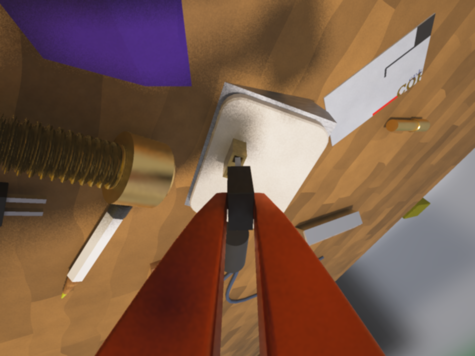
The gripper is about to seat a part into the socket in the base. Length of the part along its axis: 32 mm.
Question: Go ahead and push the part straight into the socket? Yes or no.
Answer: No. Tilt the part's tail end 3.1° further from the camera, pivoting on its leading end. Twist it 20.5° clockwise, as seen from its tail end. Move the part 1.5 mm to the left and 4.1 mm further from the camera. Then push it straight in.
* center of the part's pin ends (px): [237, 167]
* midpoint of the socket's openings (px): [234, 167]
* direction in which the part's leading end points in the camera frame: [-0.01, -0.52, 0.85]

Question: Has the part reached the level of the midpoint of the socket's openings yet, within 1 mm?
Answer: no
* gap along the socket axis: 6.7 mm
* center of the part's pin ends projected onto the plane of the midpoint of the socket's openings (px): [237, 159]
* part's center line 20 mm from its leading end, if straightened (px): [237, 195]
